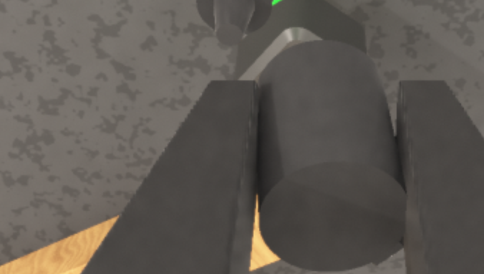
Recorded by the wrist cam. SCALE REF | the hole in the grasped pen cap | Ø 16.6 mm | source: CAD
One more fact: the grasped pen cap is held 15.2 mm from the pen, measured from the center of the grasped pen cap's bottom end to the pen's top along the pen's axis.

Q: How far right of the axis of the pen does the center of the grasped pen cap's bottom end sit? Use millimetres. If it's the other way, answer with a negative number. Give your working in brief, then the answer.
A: Leading end at [319, 91], pen at [229, 34]
Gap along the axis ≈ 15.2 mm
Pushed straight on, it lands at [320, 37]
Its miss has a component of 90.9 px right
Scale that way ≈ 5.75 px/mm
Offset = 90.9 / 5.75 = 15.8 mm
So: 15.8
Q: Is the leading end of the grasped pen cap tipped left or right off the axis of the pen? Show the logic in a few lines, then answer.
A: Leading end at [319, 91]
20 mm back along its center line: [329, 177]
If it were straight, that would be at [318, 179]
The difference has a component of 10.6 px right
At about 7.05 px/mm, that's 10.6 / 7.05 = 1.5 mm
Its rear end leans asin(1.5 / 20) = 4° that way, so its leading end points left
So: Left
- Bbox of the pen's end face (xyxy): [216, 23, 242, 45]
